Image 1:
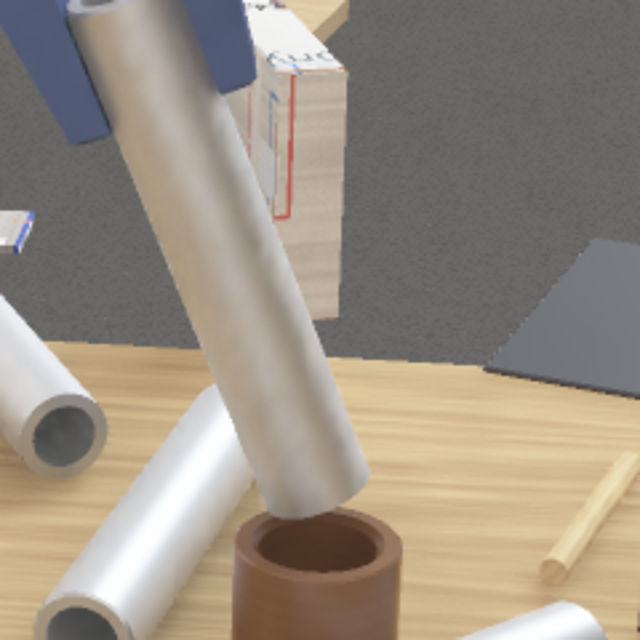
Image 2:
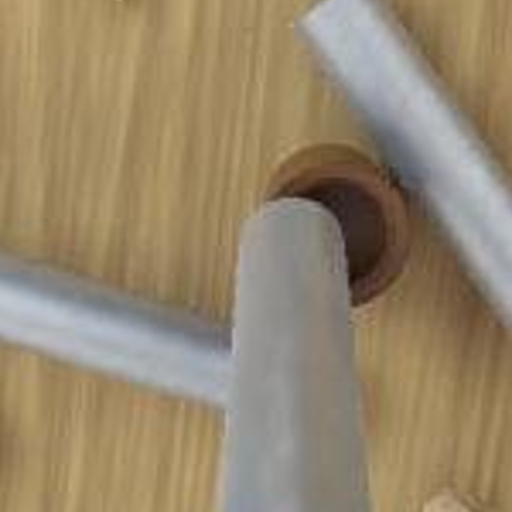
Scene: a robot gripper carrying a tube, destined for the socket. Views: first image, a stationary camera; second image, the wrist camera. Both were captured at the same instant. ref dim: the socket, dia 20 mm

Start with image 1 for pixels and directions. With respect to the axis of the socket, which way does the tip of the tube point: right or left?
Right

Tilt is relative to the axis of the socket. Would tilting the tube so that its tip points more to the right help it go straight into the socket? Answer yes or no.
no

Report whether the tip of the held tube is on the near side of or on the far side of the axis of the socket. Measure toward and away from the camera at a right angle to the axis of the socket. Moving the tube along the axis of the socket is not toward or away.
Far side

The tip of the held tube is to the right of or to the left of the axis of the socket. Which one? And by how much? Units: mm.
0.4 mm left
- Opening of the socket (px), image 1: (318, 541)
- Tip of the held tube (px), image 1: (317, 488)
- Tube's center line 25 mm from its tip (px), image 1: (267, 362)
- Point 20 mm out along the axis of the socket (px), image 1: (322, 433)
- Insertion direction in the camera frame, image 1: [0.00, 0.93, 0.38]
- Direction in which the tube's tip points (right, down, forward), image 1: [0.37, 0.86, 0.35]
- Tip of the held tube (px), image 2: (291, 242)
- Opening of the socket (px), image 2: (335, 236)
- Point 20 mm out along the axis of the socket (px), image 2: (342, 263)
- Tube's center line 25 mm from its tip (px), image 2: (292, 332)
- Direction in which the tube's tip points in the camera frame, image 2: [0.01, -0.48, 0.88]
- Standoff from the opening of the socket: 5.8 mm
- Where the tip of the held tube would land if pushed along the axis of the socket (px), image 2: (291, 235)
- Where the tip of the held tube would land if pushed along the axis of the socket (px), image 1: (316, 519)

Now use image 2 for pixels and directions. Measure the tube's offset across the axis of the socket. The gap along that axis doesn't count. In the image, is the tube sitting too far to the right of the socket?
No

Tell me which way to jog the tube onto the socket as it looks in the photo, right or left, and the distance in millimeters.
Right, 8.2 millimeters
